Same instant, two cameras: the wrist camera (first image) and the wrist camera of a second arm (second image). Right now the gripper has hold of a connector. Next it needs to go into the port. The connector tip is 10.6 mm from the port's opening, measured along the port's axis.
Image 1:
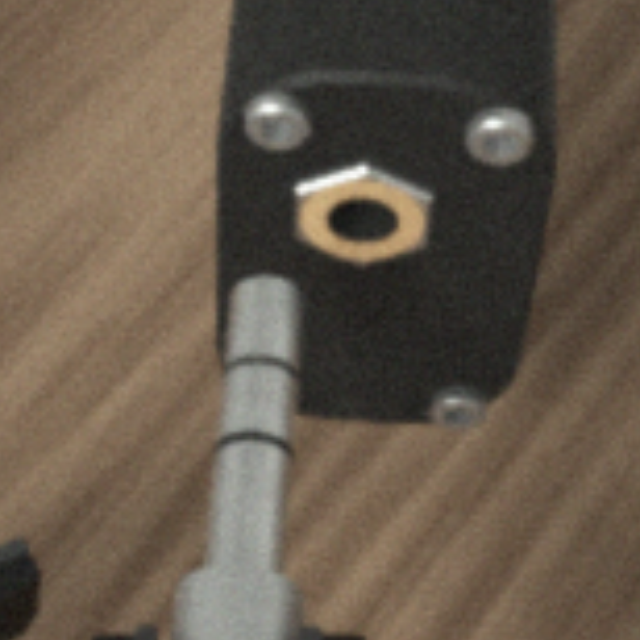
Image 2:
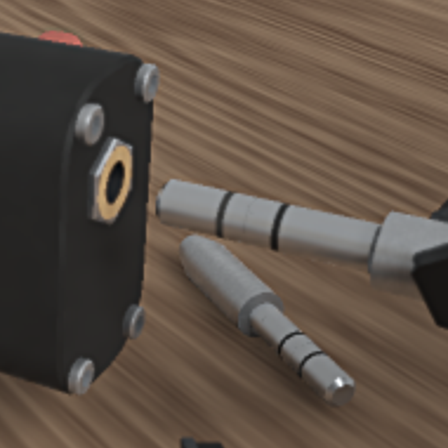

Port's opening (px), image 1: x=362, y=220
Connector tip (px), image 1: x=269, y=290
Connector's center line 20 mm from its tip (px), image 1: x=250, y=488
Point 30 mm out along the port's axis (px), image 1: x=344, y=507
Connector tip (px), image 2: x=161, y=200
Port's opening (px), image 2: x=114, y=182
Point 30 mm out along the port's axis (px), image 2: x=317, y=228
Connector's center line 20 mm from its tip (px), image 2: x=305, y=232
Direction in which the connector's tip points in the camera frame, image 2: [-0.84, -0.23, 0.50]
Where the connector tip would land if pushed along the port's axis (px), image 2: x=92, y=184
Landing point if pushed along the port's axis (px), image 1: x=277, y=195
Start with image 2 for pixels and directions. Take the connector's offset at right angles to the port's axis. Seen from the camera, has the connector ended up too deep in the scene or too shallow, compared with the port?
Too shallow
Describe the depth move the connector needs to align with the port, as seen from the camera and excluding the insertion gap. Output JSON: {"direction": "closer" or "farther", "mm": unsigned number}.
{"direction": "farther", "mm": 8.0}
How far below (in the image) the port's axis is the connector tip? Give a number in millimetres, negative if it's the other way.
1.0
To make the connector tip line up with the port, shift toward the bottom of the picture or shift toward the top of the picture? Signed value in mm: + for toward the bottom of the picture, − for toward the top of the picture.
-1.0
